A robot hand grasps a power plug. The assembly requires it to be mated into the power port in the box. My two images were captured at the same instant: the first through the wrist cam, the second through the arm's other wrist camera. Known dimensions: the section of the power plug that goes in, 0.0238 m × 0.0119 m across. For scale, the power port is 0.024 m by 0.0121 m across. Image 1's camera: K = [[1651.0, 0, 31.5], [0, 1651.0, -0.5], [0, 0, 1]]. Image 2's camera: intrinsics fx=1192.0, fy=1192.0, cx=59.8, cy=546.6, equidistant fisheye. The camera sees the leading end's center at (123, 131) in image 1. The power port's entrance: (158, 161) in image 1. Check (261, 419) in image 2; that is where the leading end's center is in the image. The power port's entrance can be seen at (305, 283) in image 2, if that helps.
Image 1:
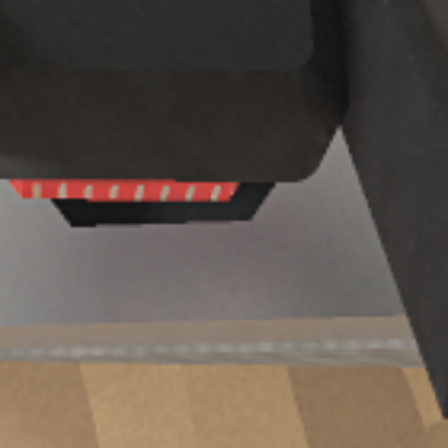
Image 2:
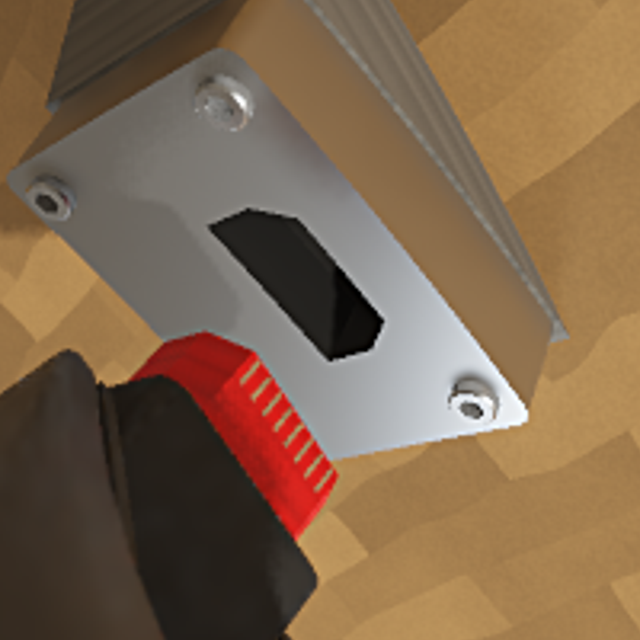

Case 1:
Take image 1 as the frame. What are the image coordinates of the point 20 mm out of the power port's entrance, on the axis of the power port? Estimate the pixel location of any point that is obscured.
(137, 103)
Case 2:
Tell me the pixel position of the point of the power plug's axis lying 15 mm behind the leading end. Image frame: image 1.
(136, 61)
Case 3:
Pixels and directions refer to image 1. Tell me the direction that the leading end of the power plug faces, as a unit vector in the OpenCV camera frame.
[-0.01, 0.42, 0.91]
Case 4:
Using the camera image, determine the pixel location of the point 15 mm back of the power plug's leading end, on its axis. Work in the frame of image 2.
(181, 514)
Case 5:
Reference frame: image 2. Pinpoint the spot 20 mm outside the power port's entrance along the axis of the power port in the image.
(242, 408)
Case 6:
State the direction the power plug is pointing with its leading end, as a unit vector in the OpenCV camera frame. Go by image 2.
[0.61, -0.68, 0.39]
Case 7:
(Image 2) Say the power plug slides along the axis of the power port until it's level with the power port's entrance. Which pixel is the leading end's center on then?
(328, 284)
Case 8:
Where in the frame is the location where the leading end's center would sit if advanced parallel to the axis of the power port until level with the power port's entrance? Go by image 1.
(148, 190)
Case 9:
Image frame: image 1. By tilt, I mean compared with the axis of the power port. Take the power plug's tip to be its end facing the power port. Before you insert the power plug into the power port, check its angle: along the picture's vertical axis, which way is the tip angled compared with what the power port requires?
Down
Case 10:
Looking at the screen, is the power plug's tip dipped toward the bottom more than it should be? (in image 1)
Yes
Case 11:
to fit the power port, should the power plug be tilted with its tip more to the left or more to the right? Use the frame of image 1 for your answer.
right
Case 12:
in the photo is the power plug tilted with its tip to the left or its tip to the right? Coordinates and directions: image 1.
left
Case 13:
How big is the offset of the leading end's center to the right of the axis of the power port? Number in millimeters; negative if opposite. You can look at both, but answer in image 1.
-1
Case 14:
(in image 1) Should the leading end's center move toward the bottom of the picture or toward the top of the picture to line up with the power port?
up
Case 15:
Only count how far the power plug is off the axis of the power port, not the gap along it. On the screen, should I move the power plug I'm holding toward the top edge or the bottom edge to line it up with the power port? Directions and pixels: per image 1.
top
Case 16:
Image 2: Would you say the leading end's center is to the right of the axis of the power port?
yes
